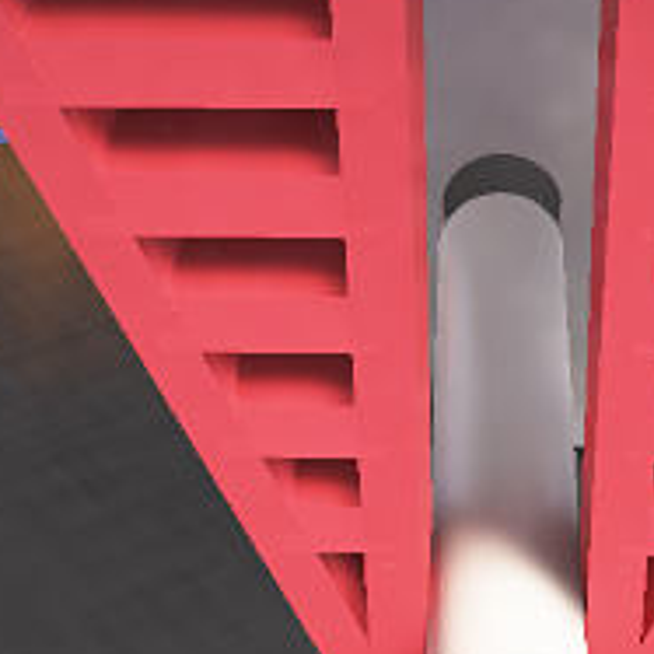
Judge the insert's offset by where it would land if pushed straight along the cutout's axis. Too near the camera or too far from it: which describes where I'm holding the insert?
Too near the camera.
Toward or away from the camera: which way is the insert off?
Toward the camera
